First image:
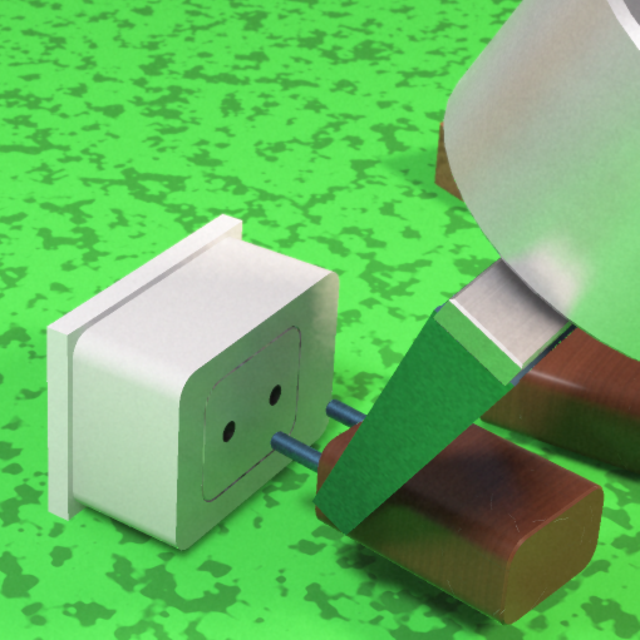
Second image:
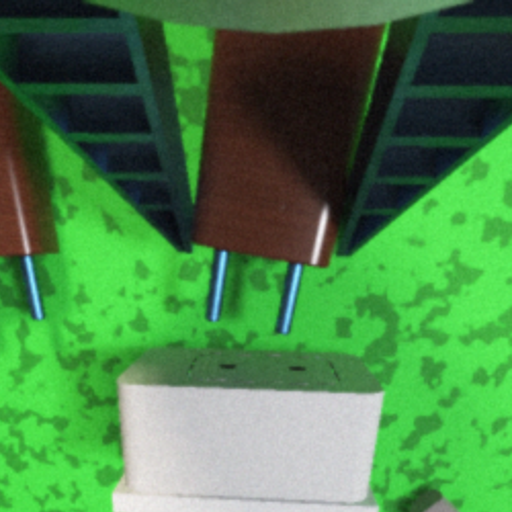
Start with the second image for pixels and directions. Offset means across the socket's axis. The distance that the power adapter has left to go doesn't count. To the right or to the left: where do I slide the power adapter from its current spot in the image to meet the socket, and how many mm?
To the right, 4.7 mm
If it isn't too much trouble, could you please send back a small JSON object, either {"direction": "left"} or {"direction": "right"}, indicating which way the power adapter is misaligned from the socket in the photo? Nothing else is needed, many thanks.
{"direction": "left"}
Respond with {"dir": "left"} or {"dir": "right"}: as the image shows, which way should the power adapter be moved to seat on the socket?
{"dir": "right"}
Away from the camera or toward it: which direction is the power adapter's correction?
Toward the camera.
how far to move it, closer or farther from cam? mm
closer, 0.8 mm
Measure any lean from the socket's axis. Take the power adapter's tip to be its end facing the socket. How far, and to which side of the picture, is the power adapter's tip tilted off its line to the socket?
8° to the left
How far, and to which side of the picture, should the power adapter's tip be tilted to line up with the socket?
8° to the right
